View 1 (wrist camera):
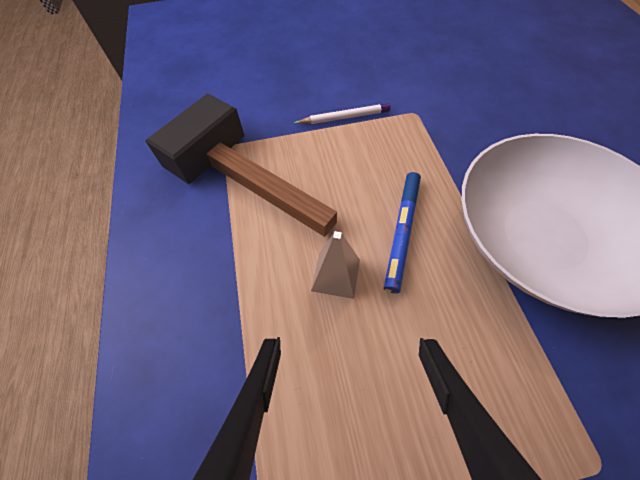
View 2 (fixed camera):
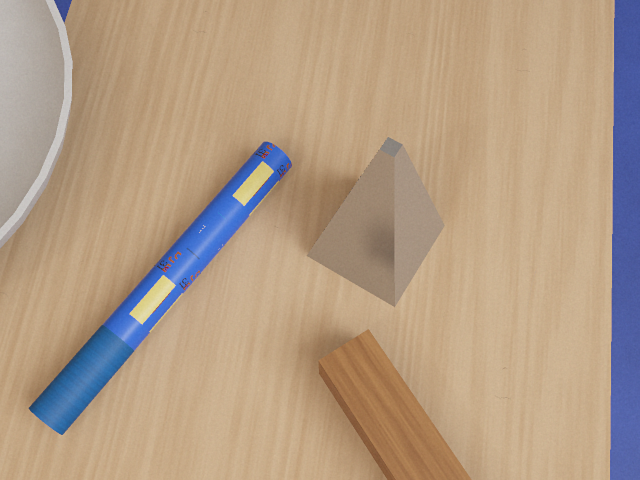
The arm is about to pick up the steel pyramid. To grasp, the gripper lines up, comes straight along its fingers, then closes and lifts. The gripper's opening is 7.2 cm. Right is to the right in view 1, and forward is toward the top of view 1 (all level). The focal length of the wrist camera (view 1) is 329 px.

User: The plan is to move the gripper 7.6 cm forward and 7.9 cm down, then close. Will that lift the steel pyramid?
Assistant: No

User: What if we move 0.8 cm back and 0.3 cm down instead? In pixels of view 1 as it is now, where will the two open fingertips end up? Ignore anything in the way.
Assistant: [280, 363] and [419, 364]

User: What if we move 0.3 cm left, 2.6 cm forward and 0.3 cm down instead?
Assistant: [278, 299] and [405, 299]

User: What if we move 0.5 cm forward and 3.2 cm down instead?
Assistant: [287, 347] and [405, 348]

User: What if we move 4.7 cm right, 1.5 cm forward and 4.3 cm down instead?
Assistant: [361, 334] and [472, 334]
